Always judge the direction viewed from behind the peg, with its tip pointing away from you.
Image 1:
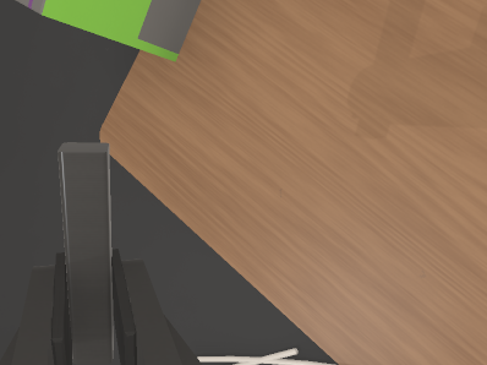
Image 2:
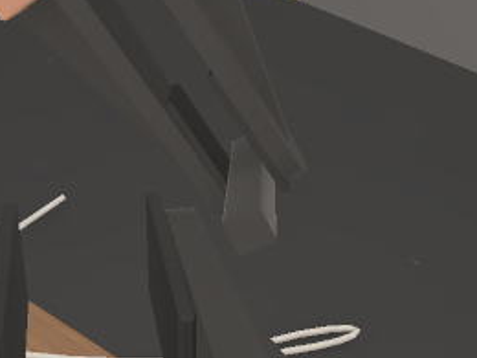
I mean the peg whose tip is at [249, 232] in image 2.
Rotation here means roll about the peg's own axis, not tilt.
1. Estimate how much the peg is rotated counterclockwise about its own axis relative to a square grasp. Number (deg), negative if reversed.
7
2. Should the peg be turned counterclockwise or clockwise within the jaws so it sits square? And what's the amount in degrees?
7° clockwise
